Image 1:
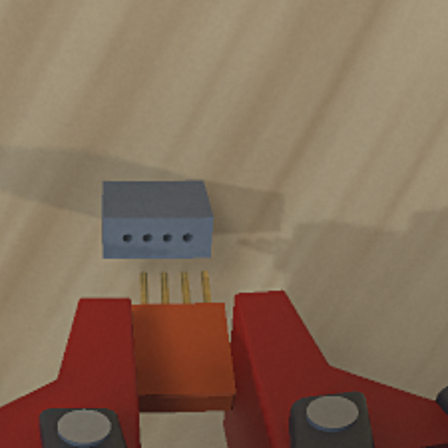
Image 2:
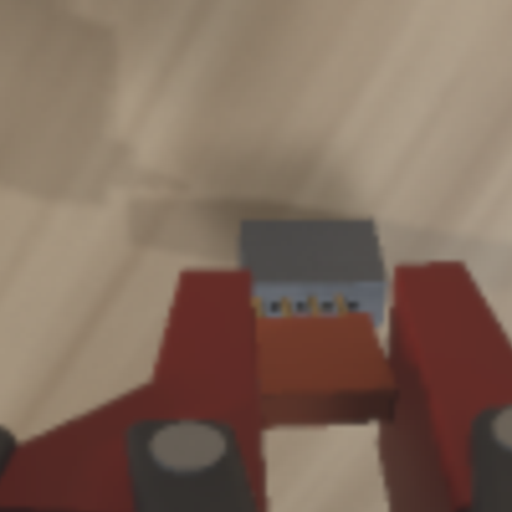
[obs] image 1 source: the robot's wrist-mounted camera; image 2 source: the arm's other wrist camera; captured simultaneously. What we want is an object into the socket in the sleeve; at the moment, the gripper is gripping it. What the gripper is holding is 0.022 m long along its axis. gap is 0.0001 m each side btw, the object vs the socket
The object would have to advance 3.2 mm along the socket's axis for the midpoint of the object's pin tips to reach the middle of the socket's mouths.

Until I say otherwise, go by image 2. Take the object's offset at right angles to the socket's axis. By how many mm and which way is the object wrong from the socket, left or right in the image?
1 mm left
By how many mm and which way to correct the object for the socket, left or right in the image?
1 mm right
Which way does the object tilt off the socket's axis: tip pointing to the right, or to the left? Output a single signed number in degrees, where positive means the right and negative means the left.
-3
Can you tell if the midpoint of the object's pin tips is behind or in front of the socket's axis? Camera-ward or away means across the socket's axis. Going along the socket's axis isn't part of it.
in front
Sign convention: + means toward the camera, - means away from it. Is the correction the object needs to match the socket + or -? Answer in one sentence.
The correction is -.
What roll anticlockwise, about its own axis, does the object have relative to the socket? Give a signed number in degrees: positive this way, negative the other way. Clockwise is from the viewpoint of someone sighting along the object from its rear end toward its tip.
1
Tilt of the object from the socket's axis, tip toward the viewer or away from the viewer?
away
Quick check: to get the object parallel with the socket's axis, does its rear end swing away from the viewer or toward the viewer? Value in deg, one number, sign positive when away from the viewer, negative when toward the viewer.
13
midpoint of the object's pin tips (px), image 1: (174, 274)
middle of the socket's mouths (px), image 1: (157, 238)
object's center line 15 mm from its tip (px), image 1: (180, 361)
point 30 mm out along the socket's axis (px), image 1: (178, 378)
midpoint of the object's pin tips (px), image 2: (298, 300)
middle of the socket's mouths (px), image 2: (314, 307)
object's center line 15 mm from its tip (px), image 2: (316, 373)
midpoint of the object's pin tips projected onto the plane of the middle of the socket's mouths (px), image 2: (296, 280)
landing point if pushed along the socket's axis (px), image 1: (171, 261)
